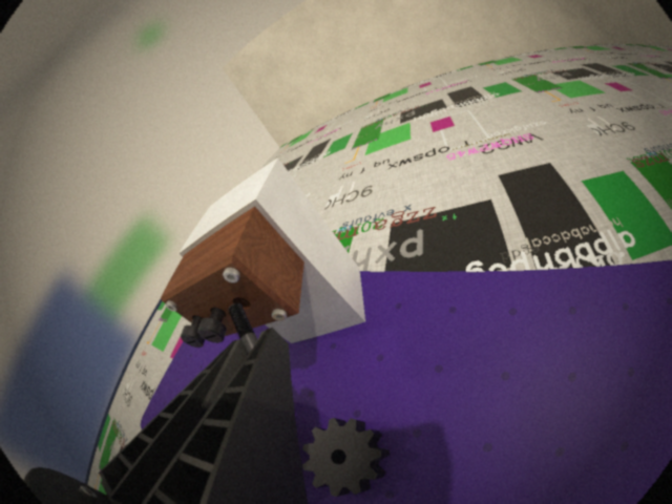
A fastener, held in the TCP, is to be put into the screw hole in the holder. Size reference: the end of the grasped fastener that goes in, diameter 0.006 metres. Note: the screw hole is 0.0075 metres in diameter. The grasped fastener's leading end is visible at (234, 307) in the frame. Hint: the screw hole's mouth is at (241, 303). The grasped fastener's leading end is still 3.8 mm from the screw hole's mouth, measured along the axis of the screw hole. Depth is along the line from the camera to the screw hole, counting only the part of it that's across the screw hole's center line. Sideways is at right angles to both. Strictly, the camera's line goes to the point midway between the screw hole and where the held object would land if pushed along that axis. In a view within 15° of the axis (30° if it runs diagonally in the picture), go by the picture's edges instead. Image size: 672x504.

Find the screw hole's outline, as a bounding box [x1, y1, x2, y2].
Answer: [232, 297, 250, 308]

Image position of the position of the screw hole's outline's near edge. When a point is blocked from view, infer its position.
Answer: (243, 298)

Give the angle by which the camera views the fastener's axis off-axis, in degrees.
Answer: 59°

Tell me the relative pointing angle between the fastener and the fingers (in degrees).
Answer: 47°

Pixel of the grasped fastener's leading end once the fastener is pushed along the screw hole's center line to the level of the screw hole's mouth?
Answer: (237, 299)

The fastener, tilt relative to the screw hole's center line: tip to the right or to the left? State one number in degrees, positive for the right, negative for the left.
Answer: -34

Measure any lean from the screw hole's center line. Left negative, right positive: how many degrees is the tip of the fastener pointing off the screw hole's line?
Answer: -34°
